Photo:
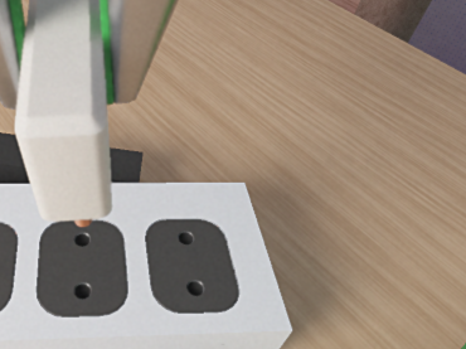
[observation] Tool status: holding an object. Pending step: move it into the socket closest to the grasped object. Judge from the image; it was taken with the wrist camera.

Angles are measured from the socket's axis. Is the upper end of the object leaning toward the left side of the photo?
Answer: Yes
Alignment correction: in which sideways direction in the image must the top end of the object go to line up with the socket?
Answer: Right
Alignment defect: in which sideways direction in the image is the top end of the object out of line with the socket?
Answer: Left
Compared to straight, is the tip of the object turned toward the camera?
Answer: No
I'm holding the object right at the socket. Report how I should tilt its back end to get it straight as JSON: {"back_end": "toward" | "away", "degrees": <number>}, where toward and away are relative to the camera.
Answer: {"back_end": "away", "degrees": 6}
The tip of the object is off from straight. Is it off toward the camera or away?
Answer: away
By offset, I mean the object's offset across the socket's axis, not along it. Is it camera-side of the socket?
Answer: Yes.
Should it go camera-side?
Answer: No.
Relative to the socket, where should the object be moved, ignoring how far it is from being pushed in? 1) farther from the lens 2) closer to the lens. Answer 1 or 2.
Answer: 1
